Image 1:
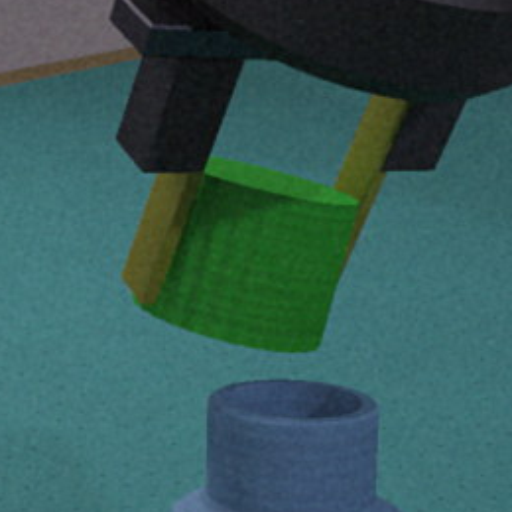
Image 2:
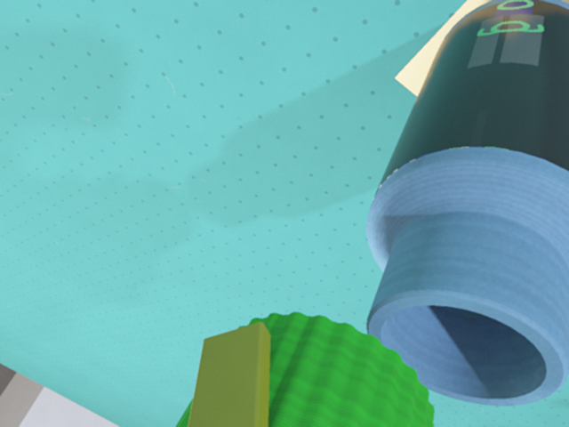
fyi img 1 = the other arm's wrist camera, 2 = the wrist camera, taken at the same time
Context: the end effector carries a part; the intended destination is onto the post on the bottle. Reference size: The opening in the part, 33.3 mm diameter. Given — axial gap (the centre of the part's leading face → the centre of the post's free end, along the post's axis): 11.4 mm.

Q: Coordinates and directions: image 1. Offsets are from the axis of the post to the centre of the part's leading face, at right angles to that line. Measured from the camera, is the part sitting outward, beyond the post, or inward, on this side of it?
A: Outward
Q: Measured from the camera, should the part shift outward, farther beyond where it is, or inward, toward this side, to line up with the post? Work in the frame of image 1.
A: Inward
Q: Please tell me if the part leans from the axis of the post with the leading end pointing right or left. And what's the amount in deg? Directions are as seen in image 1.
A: Left, 13°
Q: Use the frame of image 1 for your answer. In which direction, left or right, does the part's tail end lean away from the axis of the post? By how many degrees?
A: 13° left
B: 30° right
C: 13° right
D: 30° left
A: C
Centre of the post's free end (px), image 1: [292, 399]
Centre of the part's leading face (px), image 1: [225, 320]
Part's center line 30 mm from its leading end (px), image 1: [262, 177]
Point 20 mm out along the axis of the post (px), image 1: [295, 297]
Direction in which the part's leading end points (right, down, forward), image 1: [-0.23, 0.96, 0.19]
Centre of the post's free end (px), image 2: [457, 355]
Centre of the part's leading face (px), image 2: [322, 394]
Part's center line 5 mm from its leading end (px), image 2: [313, 418]
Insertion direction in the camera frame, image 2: [0.39, -0.67, 0.63]
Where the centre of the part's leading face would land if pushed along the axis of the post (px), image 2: [342, 341]
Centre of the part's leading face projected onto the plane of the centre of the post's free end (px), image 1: [224, 374]
